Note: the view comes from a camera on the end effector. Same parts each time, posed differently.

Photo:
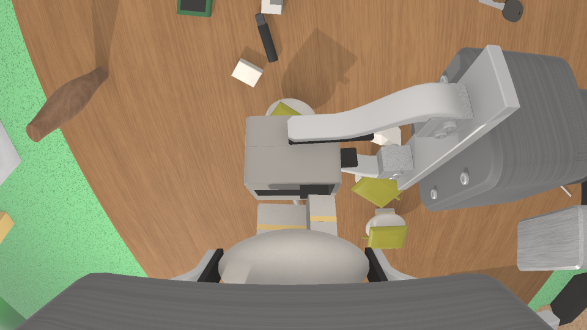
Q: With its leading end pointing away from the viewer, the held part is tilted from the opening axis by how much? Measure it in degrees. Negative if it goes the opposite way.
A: 16
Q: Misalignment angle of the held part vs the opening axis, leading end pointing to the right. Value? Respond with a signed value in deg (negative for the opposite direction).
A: 0
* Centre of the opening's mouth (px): x=293, y=192
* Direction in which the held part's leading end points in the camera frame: [-0.01, -0.85, 0.53]

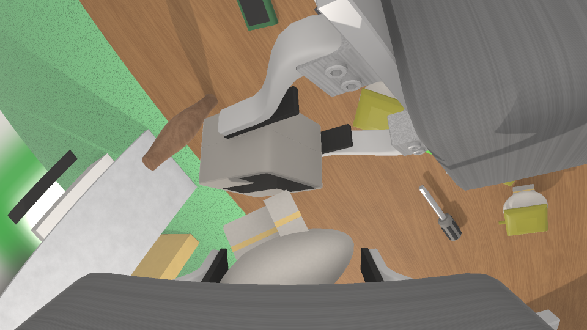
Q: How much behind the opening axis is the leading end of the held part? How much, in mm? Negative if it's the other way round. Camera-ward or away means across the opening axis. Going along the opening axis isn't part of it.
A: -1.6
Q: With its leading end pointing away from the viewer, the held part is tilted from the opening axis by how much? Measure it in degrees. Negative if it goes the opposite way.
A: 7
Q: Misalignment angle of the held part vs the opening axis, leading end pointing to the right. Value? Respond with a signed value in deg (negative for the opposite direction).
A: -25
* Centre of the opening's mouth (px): x=261, y=186
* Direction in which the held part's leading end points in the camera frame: [-0.43, -0.85, 0.30]

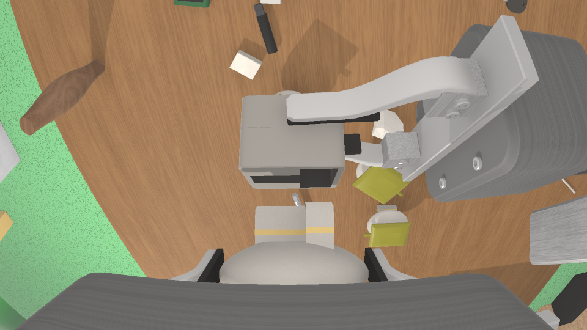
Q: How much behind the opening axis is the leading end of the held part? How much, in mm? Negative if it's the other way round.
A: 0.0
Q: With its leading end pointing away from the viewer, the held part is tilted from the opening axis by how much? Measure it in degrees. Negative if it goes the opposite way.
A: 0
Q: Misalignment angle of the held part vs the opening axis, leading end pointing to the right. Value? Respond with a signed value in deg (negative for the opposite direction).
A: 0
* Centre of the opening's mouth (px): x=293, y=179
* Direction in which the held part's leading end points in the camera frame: [-0.01, -0.96, 0.27]

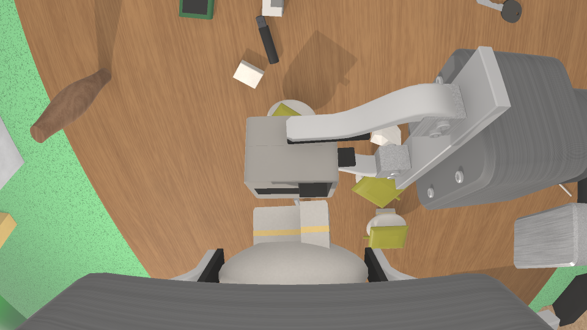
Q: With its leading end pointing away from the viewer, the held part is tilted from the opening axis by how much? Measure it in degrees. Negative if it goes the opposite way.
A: 0
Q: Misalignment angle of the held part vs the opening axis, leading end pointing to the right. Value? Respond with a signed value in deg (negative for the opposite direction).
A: -1
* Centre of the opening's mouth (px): x=292, y=191
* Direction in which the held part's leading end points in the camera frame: [-0.03, -0.96, 0.27]

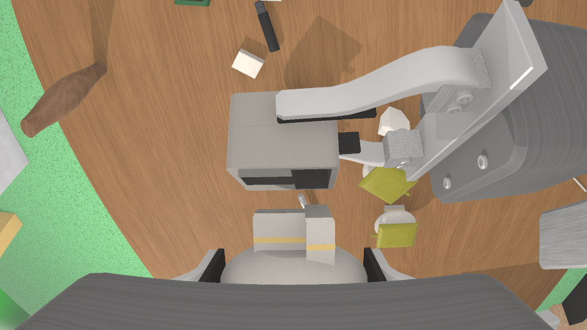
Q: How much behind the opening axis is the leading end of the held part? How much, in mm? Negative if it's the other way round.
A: 0.5
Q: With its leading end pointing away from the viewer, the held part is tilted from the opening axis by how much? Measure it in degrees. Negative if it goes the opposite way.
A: -18
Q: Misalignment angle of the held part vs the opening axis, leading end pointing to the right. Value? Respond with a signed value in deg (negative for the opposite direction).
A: -1
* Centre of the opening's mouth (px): x=286, y=180
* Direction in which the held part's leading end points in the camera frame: [-0.02, -1.00, -0.04]

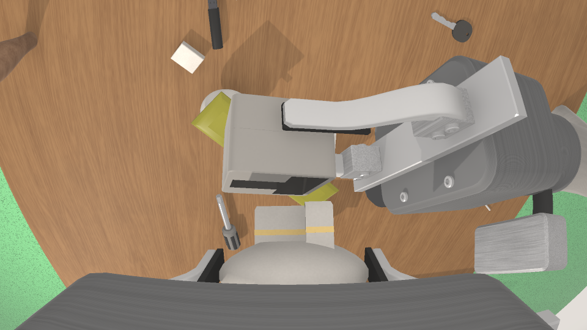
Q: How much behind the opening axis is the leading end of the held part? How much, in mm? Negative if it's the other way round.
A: 4.4
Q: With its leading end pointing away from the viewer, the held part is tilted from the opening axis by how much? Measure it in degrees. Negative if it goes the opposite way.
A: 0
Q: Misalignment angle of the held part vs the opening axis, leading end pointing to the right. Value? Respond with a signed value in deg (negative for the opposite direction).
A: 0
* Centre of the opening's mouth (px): x=273, y=185
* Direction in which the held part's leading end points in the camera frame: [-0.01, -0.96, 0.27]
